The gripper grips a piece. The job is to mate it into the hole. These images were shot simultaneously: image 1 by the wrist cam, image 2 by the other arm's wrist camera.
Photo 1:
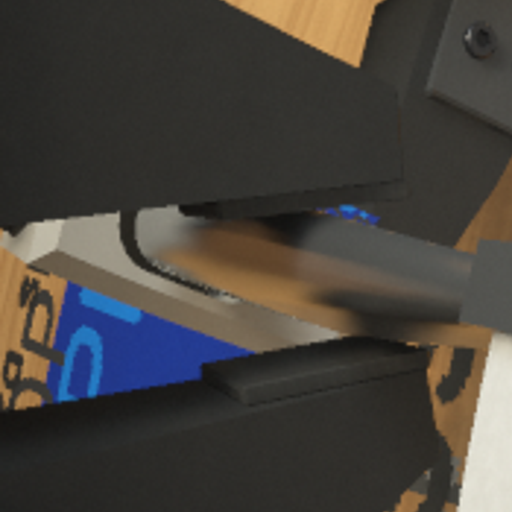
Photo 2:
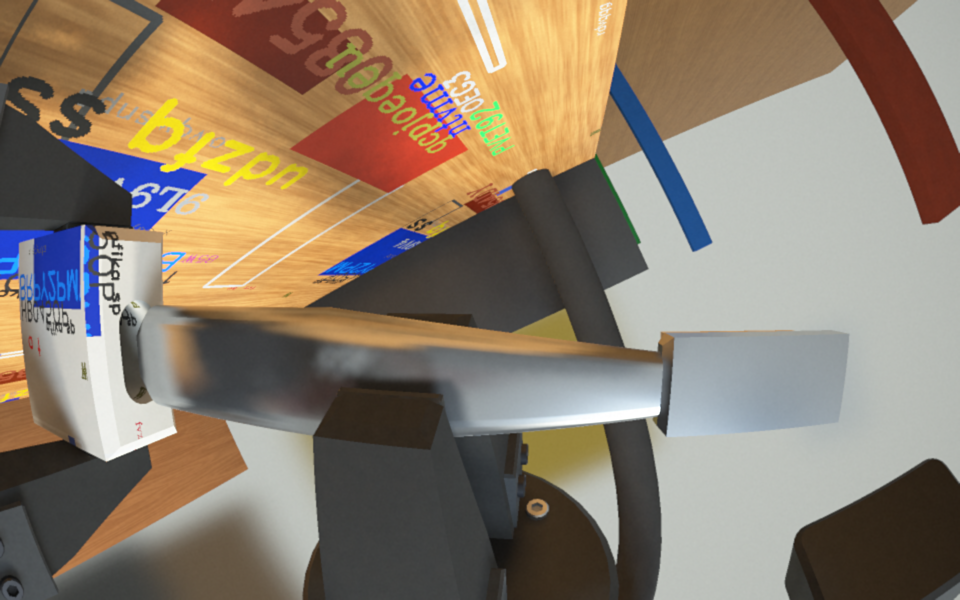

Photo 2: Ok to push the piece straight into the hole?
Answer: Yes. It's lined up and straight, so slide it straight in.
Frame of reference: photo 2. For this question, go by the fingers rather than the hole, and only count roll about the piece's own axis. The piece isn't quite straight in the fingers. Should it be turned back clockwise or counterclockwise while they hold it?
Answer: It should be turned back counterclockwise, 25 degrees.
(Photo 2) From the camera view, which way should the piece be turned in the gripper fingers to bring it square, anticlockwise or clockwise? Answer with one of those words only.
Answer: anticlockwise
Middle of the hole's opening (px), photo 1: x=195, y=243
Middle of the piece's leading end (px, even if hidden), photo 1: x=199, y=244
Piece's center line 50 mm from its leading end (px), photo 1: x=372, y=280
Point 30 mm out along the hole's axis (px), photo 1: x=277, y=260
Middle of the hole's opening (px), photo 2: x=140, y=352
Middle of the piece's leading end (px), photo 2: x=147, y=354
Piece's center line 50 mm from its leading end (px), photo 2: x=434, y=381
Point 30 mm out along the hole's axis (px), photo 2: x=272, y=368
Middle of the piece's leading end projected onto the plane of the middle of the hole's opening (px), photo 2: x=140, y=353
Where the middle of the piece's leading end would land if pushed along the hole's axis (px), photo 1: x=195, y=243
